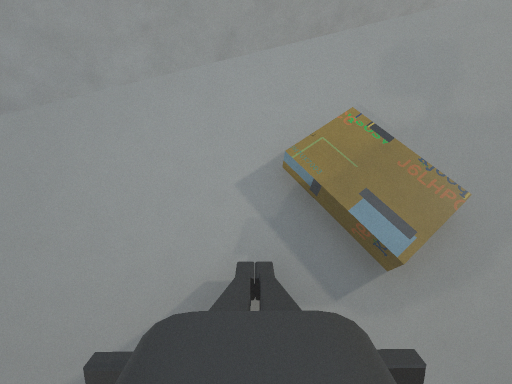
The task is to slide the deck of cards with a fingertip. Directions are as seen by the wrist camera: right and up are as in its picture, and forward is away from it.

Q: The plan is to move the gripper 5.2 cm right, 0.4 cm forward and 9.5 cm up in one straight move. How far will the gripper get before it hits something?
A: All the way

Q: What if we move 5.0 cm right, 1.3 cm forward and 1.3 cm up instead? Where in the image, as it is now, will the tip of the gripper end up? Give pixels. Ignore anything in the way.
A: (345, 241)

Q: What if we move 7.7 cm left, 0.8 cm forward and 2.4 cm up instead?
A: (109, 221)

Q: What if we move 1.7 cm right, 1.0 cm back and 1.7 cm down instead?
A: (292, 317)
